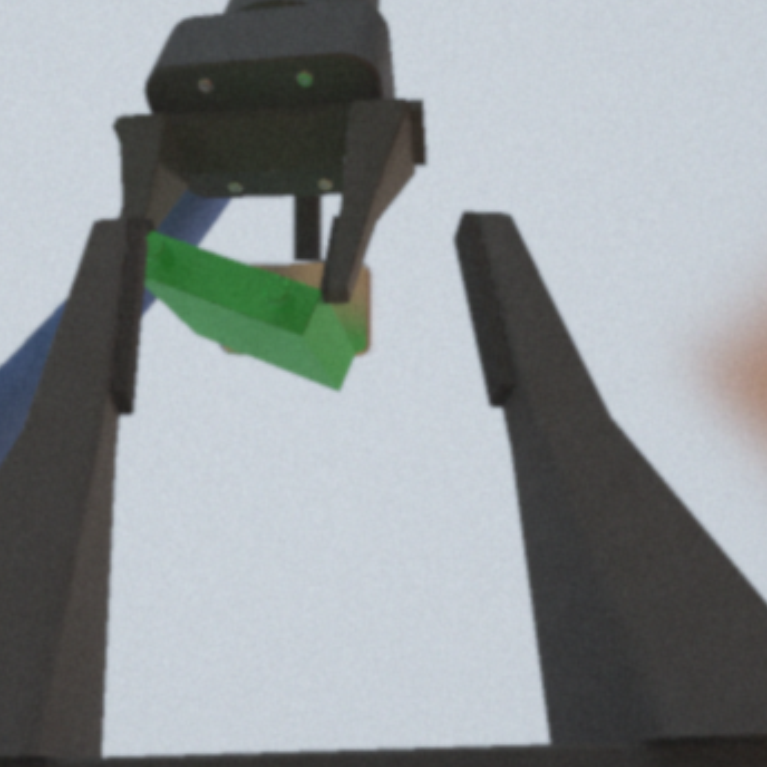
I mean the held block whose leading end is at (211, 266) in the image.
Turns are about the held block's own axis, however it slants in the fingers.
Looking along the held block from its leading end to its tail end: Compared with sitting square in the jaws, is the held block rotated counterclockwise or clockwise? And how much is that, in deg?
Clockwise, 19°
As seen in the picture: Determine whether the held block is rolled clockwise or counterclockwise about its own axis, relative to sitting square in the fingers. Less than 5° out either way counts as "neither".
Clockwise
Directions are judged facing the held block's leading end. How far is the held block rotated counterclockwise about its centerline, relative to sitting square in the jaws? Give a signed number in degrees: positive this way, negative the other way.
-19
